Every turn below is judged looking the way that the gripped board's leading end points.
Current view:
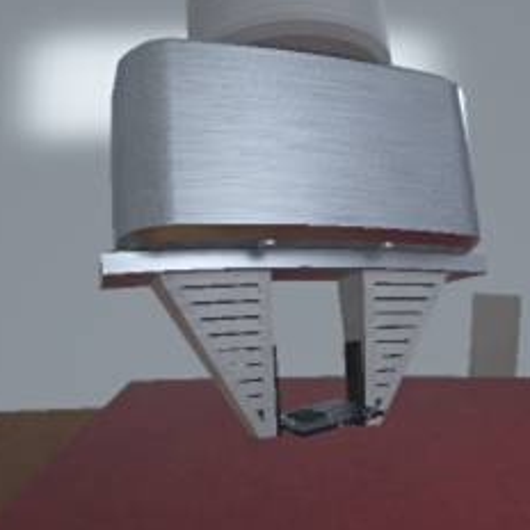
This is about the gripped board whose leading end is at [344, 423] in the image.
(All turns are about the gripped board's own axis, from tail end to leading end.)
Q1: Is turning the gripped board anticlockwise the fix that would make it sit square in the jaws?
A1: yes
